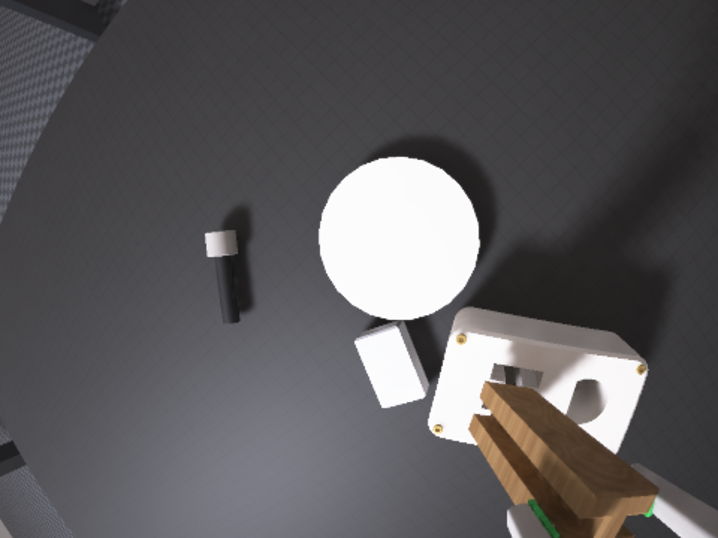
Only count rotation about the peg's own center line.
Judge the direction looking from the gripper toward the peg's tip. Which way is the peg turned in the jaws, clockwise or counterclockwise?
Clockwise
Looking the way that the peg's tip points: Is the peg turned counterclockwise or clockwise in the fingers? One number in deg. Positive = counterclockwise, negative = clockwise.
-22
